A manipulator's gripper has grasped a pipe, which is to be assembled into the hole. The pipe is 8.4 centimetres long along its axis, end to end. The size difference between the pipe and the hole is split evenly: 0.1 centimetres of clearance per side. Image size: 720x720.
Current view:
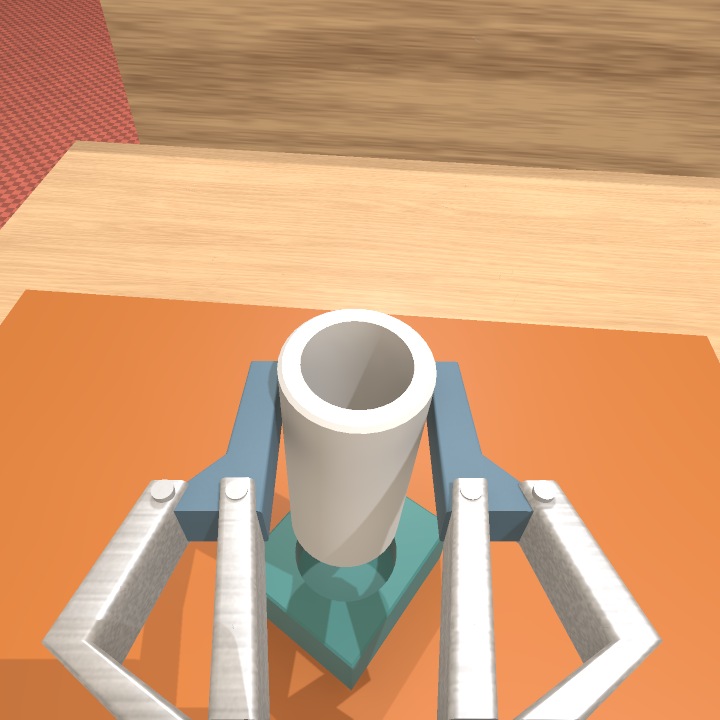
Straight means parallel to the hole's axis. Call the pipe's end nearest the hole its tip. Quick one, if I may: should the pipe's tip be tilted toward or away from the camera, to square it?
Toward
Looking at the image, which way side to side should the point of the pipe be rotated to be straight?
Right
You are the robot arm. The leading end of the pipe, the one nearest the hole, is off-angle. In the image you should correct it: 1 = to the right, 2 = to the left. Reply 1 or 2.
1
